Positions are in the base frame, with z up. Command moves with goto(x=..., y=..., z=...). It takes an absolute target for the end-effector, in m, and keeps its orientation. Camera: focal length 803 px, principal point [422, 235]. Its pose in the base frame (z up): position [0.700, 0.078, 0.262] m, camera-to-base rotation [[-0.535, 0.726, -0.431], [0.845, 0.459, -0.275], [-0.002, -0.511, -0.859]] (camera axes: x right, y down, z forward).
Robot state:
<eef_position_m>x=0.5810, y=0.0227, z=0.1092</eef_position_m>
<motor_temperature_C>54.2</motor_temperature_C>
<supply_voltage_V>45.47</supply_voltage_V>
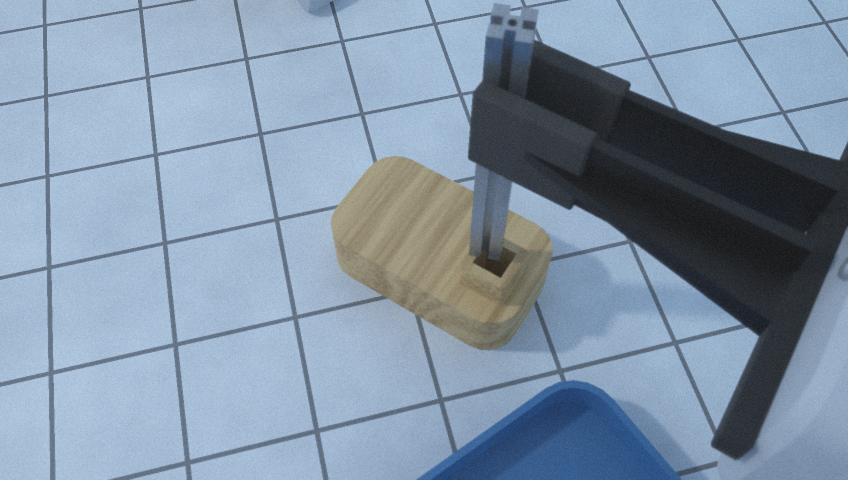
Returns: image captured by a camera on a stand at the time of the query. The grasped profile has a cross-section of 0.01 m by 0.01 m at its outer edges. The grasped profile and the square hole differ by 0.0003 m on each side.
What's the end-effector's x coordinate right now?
0.5810
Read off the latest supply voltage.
45.47 V
